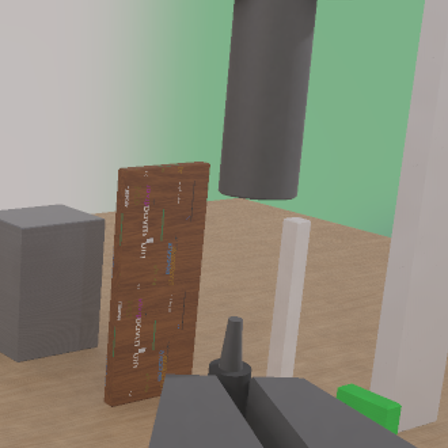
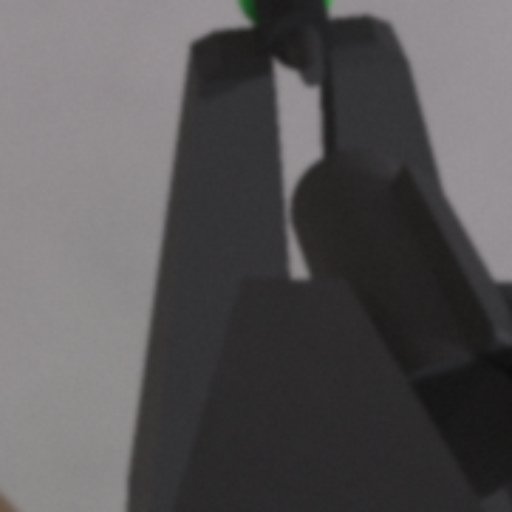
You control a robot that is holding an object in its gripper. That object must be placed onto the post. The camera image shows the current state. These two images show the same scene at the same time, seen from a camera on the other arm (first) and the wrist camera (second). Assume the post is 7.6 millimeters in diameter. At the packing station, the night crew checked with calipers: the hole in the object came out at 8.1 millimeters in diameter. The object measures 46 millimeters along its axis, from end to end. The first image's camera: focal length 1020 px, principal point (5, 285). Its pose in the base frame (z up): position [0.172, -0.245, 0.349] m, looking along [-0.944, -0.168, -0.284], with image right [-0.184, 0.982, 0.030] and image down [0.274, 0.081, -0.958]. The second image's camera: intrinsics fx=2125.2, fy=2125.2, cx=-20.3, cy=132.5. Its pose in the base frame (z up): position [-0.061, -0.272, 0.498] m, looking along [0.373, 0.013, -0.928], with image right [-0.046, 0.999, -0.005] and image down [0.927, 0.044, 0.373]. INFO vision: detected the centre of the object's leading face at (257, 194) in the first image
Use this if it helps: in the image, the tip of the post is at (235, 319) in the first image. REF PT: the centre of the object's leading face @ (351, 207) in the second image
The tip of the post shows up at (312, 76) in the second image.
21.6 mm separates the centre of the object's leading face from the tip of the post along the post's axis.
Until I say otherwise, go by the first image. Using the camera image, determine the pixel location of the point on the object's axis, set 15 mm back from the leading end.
(266, 93)
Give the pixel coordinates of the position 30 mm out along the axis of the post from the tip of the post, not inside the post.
(255, 135)
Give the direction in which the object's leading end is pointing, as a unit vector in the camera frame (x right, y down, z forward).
[-0.04, 0.97, 0.23]
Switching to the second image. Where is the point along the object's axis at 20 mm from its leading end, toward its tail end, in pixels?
(390, 293)
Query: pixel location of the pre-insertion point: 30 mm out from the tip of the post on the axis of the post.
(358, 225)
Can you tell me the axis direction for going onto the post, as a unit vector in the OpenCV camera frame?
[0.01, -0.46, 0.89]
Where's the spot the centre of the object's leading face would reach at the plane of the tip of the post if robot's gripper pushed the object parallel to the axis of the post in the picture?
(319, 102)
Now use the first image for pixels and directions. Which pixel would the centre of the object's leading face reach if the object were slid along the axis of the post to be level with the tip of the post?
(242, 326)
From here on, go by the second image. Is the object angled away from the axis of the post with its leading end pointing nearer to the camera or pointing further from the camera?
Further
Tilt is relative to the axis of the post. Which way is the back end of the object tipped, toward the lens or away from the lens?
Toward the lens
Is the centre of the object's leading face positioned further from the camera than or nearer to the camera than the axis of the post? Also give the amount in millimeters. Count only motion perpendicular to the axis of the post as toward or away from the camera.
3.0 mm further
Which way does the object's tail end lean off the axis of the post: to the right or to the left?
Right
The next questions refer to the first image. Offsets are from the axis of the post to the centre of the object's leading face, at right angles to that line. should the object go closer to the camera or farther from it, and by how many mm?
farther from the camera, 2.7 mm
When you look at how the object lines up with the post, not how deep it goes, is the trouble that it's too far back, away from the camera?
No
